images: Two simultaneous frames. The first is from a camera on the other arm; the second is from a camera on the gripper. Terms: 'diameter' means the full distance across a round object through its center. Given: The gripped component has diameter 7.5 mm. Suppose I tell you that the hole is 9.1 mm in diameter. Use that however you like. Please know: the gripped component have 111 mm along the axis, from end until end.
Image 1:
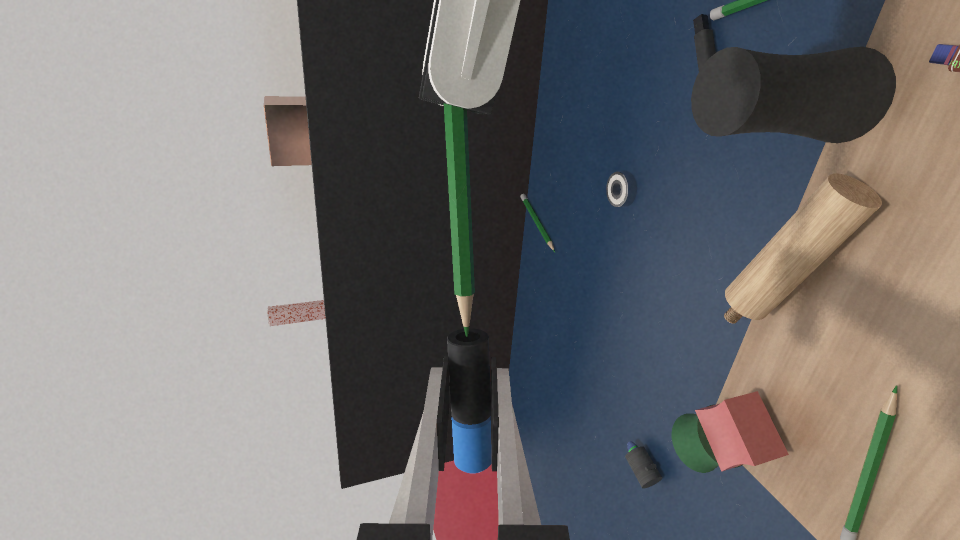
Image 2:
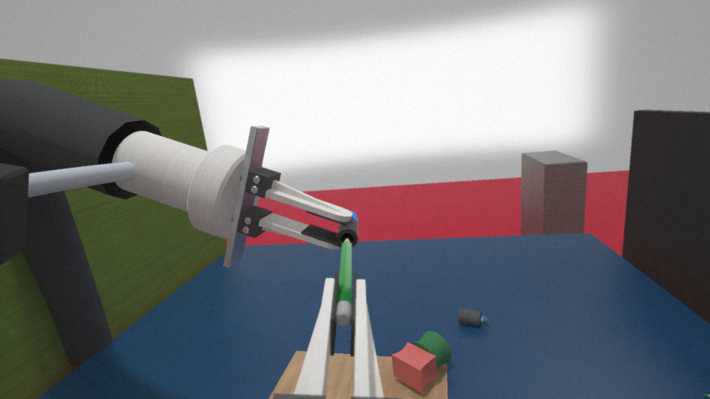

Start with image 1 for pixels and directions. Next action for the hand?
It's lined up and straight, so push it straight in.
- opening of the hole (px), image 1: (467, 336)
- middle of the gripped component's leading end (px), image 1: (466, 336)
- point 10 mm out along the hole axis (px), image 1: (466, 311)
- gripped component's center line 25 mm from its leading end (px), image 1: (463, 271)
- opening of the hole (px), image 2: (347, 238)
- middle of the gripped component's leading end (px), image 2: (347, 238)
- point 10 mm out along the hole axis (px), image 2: (346, 243)
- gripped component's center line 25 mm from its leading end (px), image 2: (346, 250)
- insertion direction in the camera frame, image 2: [0.01, -0.21, 0.98]
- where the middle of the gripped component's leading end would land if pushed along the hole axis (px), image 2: (347, 238)
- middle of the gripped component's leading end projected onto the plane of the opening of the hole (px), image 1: (466, 336)

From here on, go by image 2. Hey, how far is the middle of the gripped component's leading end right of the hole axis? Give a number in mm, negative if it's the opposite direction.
0
